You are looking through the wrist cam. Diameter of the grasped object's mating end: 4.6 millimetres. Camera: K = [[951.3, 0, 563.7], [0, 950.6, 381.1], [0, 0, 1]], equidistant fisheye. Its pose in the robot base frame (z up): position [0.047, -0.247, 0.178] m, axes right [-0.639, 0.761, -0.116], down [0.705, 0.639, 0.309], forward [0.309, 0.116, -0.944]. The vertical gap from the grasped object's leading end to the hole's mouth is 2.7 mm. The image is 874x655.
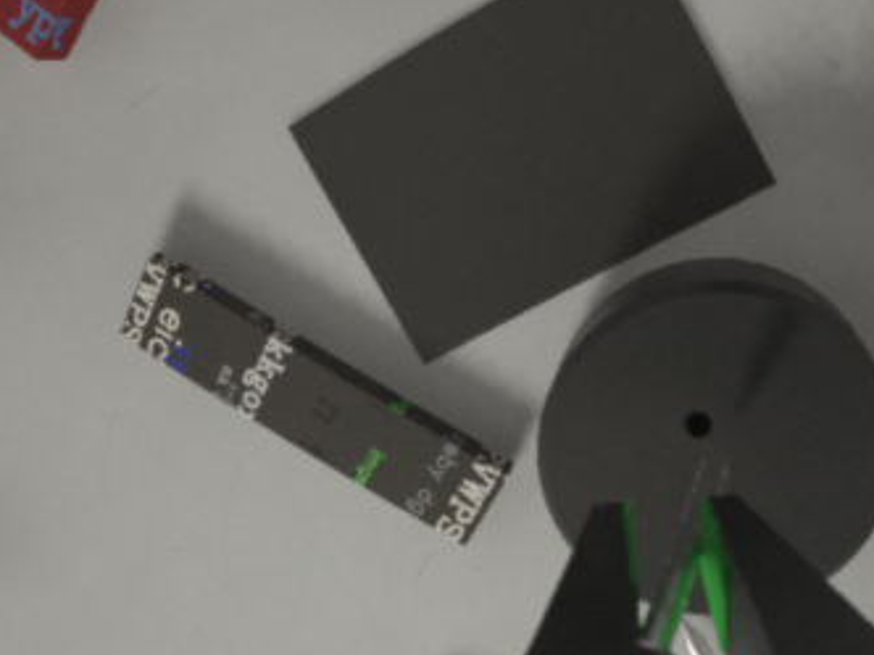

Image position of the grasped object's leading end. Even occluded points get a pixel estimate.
[721, 447]
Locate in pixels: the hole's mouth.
[698, 424]
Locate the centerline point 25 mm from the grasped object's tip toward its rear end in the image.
[695, 524]
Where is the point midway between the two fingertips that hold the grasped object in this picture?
[666, 535]
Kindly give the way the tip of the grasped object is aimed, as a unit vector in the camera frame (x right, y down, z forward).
[0.29, -0.41, 0.87]
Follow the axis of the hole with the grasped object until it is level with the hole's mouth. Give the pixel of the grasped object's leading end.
[720, 441]
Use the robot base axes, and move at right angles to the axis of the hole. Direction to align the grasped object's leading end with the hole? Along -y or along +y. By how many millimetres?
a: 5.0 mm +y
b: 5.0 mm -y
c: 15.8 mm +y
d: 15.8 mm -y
b
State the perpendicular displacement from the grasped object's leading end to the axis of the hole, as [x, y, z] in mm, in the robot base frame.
[0.3, -5.0, 0.0]
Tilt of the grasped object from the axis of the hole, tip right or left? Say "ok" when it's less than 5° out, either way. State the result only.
Right
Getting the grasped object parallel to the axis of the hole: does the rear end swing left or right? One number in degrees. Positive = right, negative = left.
11
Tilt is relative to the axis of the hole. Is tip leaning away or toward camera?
toward
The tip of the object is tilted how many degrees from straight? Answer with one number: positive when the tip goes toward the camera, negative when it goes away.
+5°
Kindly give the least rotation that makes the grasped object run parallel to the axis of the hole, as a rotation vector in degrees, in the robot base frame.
[-4, -12, 0]
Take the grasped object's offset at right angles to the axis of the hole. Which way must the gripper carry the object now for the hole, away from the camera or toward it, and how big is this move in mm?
Toward the camera, 3.5 mm.
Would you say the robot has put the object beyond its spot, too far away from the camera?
Yes
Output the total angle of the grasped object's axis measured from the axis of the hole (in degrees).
13
